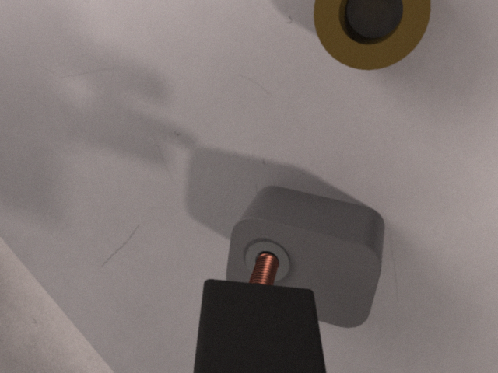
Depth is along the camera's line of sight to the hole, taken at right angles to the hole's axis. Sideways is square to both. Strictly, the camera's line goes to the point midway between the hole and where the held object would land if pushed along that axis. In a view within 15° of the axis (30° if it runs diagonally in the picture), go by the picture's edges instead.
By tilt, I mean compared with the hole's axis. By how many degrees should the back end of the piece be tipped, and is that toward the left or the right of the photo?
5°, toward the left.

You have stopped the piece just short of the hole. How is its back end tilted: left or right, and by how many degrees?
Right, 5°

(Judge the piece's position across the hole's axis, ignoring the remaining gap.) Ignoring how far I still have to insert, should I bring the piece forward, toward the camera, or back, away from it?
I should bring it back.

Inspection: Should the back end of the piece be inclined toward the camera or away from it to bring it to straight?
The back end should be inclined 6° toward the camera.

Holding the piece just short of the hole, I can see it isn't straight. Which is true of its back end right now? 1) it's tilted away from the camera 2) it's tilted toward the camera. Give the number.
1
